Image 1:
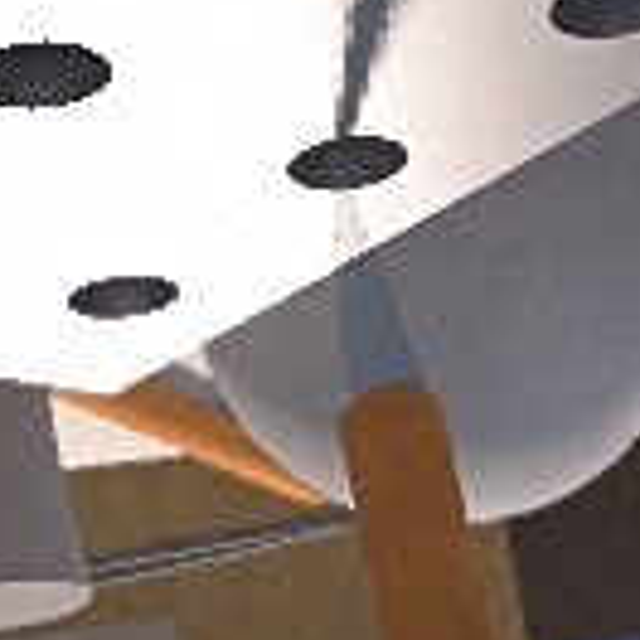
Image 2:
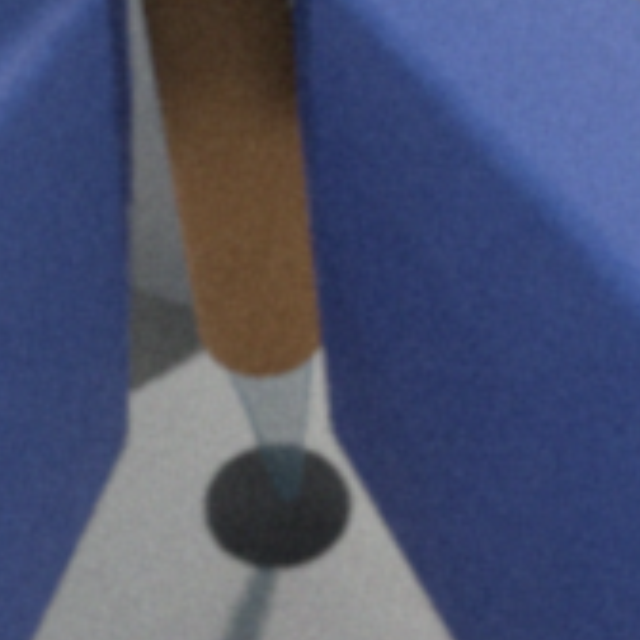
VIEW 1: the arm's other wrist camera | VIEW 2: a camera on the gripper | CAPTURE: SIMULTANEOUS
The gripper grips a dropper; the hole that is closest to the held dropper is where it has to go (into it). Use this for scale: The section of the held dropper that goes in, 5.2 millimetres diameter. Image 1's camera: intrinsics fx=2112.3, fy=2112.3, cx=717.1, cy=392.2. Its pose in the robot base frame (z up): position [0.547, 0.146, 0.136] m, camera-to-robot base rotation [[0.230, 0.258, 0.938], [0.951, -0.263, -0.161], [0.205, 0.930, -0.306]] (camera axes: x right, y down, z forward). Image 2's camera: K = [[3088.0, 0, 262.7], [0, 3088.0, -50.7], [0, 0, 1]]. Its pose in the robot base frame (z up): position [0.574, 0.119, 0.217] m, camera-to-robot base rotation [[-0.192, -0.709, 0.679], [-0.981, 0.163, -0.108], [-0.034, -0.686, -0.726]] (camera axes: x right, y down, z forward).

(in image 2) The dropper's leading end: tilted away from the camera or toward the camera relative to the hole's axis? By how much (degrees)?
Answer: away, 2.9°
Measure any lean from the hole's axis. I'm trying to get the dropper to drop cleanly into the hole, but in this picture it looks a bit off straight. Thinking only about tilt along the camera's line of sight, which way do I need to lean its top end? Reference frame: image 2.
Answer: Away from the camera
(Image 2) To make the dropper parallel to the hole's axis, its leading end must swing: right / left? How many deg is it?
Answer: left, 2.9°
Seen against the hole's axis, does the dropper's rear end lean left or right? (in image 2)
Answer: left
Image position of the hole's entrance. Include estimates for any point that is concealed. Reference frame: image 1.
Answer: (347, 164)
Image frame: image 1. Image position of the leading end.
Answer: (340, 183)
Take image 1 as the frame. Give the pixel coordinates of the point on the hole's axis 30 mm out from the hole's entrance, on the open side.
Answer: (422, 607)
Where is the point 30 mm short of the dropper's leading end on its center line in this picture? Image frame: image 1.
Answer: (433, 618)
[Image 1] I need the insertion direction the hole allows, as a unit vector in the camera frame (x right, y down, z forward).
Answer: [-0.20, -0.93, 0.31]
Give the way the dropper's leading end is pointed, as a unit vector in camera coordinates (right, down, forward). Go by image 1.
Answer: [-0.25, -0.90, 0.35]
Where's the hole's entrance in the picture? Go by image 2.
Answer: (277, 505)
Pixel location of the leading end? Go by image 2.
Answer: (289, 492)
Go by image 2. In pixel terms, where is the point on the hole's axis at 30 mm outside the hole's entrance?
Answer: (257, 150)
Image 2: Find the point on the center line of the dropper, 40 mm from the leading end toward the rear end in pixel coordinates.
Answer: (219, 25)
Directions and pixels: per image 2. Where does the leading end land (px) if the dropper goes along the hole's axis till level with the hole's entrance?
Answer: (290, 505)
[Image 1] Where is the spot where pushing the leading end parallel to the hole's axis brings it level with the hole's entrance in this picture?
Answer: (337, 166)
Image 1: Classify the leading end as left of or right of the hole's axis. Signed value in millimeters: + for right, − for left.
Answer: -0.7
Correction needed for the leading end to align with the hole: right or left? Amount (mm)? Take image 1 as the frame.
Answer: right, 0.7 mm
